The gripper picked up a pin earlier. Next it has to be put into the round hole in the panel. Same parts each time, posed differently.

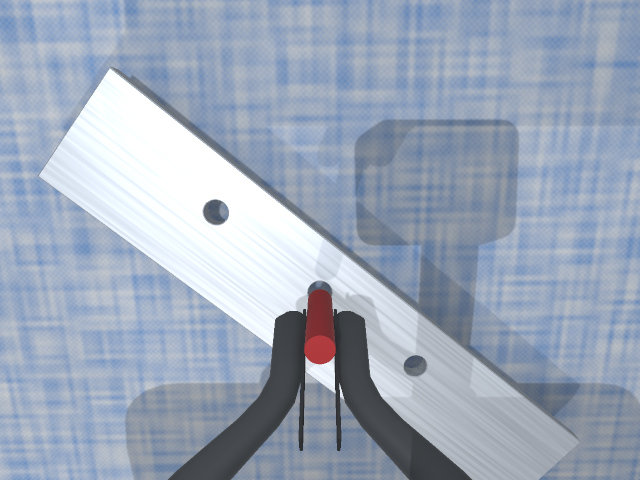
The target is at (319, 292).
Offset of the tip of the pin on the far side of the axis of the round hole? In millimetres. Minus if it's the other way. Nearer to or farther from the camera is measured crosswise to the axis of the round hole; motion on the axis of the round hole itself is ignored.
0.0

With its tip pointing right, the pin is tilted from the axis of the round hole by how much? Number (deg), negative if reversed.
0

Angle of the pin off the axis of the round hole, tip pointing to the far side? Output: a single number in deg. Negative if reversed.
0
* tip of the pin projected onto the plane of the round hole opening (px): (319, 292)

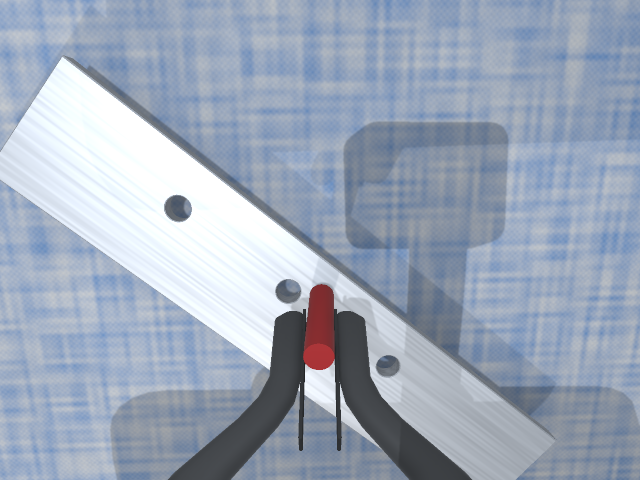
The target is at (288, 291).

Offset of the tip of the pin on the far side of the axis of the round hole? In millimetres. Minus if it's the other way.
0.1

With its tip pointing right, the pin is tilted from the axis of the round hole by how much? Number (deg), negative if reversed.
3

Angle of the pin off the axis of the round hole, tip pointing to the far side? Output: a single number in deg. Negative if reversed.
-7
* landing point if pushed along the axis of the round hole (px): (321, 292)

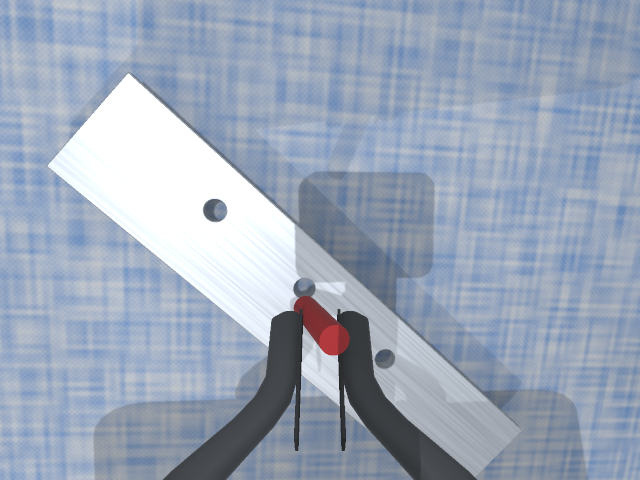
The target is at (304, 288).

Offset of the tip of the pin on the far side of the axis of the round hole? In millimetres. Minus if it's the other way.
-0.8

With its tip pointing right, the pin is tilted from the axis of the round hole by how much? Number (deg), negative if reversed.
-9

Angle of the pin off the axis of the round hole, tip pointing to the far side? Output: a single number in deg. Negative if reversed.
3
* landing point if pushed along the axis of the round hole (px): (300, 287)

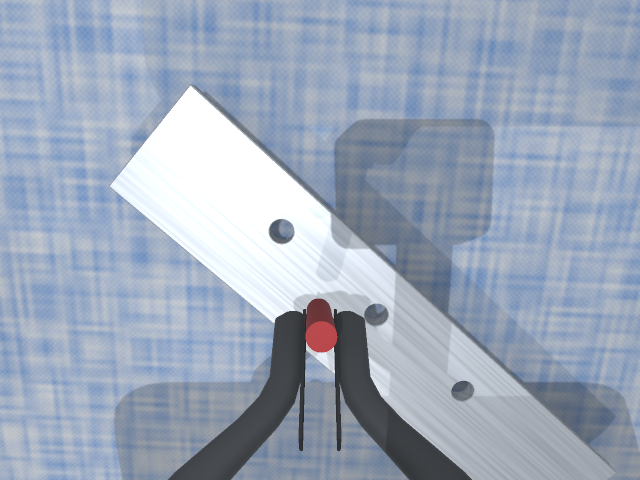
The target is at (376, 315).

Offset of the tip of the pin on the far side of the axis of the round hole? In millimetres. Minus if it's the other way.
-7.8

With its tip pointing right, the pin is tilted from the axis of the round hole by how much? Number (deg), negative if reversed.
-3

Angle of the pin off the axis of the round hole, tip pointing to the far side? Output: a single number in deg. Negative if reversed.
11
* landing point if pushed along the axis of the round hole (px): (318, 300)
